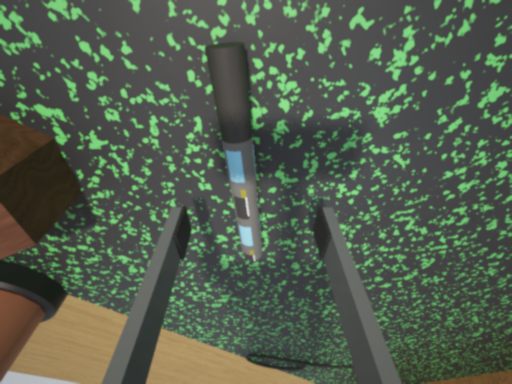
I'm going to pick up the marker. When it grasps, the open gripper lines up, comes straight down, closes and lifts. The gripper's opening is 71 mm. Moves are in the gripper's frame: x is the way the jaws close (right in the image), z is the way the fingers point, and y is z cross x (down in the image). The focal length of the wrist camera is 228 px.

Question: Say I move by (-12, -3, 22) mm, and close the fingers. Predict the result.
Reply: It's held firmly, and lifts cleanly.
